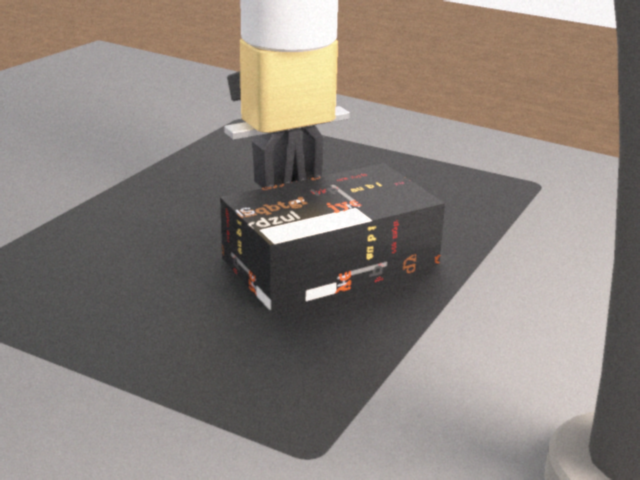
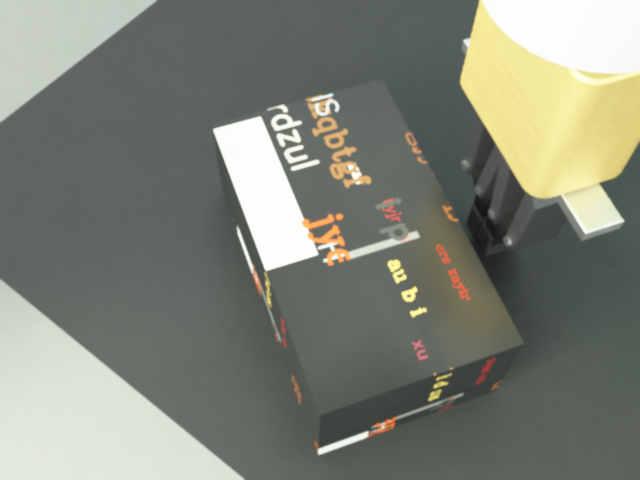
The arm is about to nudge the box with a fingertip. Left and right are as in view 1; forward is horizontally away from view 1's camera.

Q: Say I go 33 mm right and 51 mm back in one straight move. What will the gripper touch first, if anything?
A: The box
